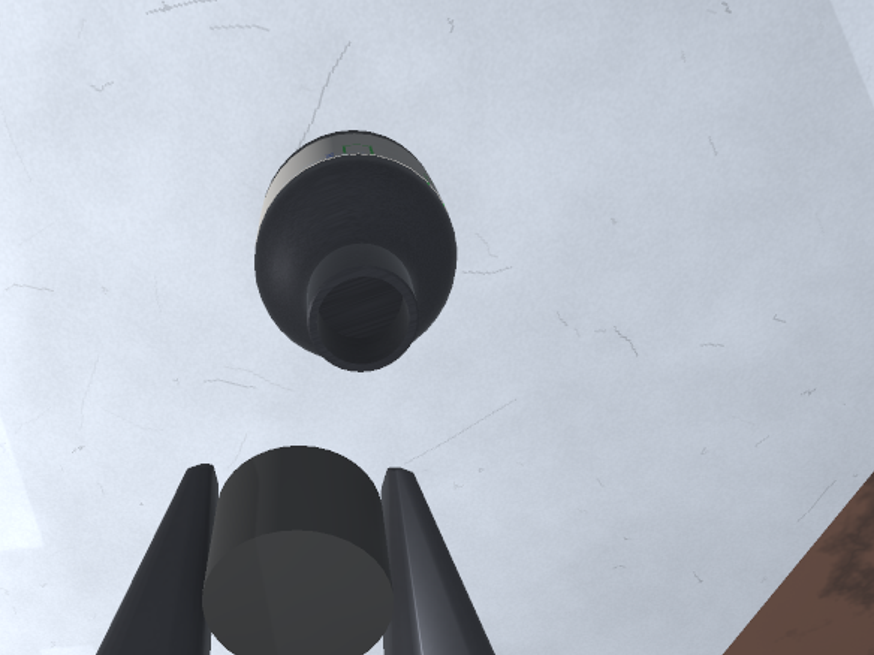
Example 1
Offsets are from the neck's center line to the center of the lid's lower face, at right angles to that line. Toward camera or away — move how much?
10.5 mm toward the camera.
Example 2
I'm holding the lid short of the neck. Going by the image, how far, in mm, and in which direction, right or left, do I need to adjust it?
10.6 mm, right
